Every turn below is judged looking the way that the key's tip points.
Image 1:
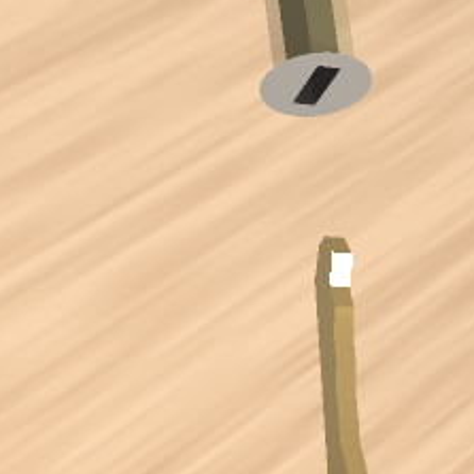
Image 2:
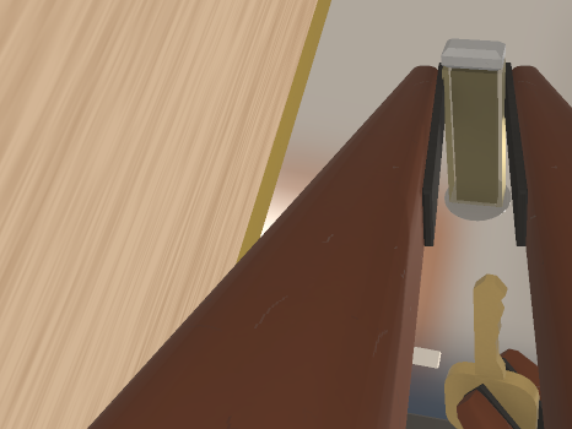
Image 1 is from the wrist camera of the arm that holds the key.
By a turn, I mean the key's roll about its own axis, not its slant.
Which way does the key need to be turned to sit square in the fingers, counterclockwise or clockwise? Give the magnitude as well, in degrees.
19° counterclockwise
